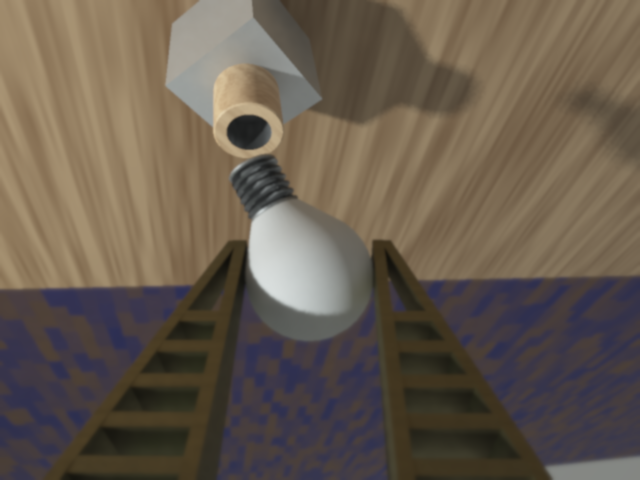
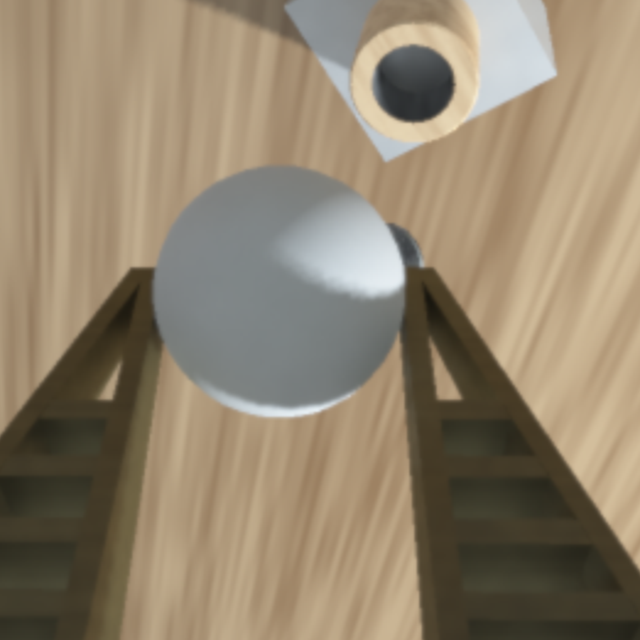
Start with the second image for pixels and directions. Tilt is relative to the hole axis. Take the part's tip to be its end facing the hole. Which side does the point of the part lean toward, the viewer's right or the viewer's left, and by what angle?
The viewer's right, 23°
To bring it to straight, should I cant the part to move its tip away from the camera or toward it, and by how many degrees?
Tip toward the camera, 24°
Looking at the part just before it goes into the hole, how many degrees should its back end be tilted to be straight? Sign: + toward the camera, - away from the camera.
-24°
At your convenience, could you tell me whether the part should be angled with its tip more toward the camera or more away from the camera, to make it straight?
Toward
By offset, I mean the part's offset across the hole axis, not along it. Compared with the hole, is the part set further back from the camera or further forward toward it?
Further back
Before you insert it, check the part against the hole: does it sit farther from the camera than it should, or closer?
Farther
